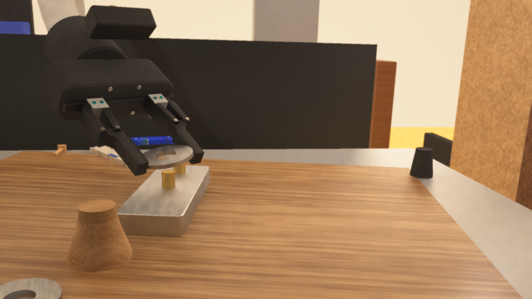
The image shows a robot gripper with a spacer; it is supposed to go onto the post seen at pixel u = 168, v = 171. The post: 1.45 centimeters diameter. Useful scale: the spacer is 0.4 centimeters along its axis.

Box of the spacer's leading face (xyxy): [138, 148, 193, 169]
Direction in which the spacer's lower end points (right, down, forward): [0.10, 0.93, 0.36]
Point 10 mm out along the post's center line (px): (168, 162)
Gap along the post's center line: 25.3 mm
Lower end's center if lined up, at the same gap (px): (167, 148)
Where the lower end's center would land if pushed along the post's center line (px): (166, 182)
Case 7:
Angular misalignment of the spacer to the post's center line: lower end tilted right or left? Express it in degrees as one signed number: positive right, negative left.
9
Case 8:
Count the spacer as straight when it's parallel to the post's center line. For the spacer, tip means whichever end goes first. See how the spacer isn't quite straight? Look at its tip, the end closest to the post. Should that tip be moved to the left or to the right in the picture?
Left
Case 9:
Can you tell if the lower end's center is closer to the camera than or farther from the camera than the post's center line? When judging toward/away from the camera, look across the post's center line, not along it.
Closer
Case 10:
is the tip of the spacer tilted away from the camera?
yes
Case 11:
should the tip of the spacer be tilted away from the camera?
no
